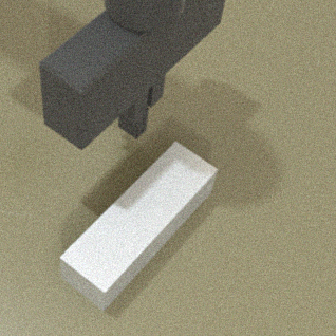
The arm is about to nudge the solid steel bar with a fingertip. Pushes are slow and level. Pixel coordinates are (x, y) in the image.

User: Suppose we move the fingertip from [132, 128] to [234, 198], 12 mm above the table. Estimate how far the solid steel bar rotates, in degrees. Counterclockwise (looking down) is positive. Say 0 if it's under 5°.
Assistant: -39

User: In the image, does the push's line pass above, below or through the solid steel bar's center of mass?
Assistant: Above it

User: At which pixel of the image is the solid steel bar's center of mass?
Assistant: [141, 222]
